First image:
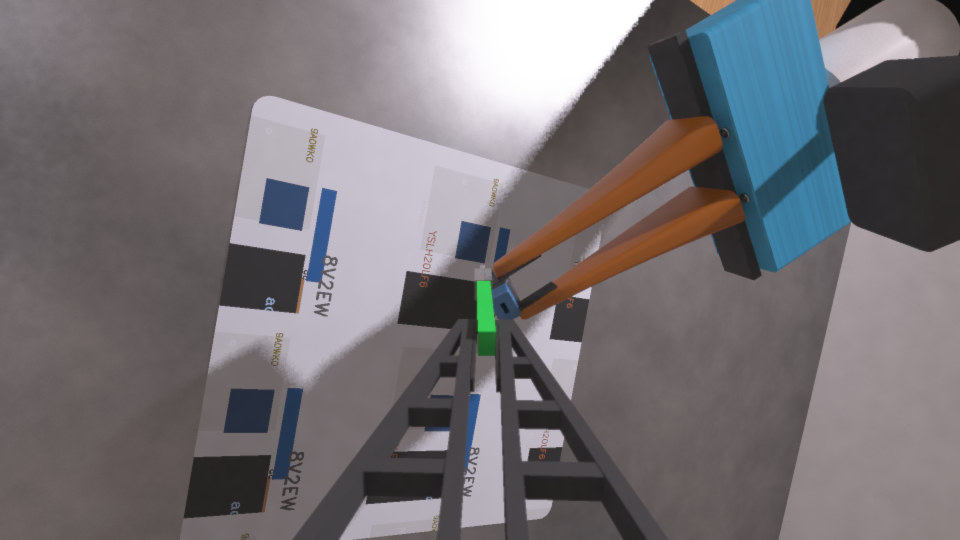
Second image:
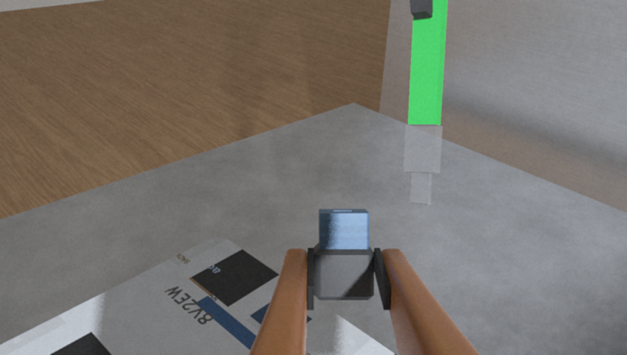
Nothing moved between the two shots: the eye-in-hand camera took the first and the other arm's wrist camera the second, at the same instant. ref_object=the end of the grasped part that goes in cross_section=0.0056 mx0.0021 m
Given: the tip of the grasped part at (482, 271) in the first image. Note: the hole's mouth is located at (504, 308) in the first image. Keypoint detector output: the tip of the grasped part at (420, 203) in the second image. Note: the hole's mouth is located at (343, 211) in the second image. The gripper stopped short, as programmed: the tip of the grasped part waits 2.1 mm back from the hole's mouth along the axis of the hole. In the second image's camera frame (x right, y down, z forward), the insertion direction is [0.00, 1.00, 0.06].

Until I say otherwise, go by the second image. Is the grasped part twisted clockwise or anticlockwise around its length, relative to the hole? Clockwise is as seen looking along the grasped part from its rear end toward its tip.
clockwise
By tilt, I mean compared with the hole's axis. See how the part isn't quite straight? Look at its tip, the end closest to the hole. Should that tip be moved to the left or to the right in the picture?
Right
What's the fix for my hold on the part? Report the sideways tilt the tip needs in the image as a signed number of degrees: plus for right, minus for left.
2.5°
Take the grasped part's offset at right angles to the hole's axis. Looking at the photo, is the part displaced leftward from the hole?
No
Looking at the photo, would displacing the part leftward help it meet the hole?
Yes
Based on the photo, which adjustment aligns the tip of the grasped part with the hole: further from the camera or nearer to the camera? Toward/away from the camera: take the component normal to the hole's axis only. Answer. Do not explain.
nearer
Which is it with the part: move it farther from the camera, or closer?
Move it closer to the camera, 3.0 mm.
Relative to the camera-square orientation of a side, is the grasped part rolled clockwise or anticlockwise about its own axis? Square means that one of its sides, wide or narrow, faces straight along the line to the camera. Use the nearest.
clockwise
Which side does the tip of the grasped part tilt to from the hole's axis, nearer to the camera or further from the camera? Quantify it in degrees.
nearer, 1.5°
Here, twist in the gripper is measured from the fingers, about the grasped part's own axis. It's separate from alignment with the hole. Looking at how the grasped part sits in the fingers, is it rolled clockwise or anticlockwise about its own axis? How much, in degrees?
0.0°
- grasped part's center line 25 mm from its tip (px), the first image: (483, 293)
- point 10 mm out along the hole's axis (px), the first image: (507, 318)
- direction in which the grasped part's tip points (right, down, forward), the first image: [-0.02, -0.33, 0.94]
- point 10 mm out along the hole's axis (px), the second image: (343, 175)
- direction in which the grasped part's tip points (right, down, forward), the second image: [-0.05, 1.00, 0.04]
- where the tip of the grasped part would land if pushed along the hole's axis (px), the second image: (419, 210)
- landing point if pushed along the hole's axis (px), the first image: (481, 269)
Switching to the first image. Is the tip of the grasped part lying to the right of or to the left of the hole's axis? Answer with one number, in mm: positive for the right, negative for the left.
-6.4
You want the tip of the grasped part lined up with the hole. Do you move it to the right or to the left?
right
